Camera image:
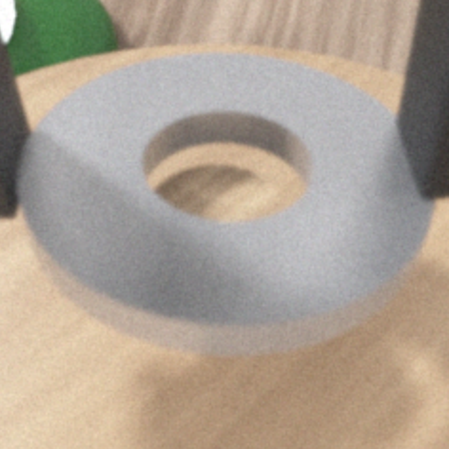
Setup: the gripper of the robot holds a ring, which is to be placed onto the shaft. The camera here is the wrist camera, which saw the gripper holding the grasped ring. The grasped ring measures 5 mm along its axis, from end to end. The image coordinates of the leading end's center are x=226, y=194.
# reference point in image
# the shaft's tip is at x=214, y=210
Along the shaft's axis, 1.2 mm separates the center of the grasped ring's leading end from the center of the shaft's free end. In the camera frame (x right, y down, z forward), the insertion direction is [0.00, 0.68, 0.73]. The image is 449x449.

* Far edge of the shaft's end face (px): x=214, y=164
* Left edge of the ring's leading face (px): x=28, y=189
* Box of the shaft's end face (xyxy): [145, 164, 283, 261]
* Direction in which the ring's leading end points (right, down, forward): [-0.04, 0.70, 0.71]
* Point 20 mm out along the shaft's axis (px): x=212, y=57
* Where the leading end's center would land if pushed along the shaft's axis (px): x=226, y=202
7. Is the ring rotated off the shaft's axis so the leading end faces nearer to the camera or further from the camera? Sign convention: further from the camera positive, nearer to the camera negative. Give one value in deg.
-1.4
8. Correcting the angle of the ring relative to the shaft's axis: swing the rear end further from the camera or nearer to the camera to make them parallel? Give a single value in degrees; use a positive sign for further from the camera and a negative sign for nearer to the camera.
-1.4
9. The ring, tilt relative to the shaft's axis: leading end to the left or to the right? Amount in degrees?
Left, 2.4°
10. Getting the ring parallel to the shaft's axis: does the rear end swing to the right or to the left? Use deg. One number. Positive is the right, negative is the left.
-2.4
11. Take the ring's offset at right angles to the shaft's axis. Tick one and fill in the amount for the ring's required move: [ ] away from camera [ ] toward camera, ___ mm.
Toward camera, 1.2 mm
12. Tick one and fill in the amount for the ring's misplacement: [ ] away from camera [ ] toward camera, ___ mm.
Away from camera, 1.2 mm
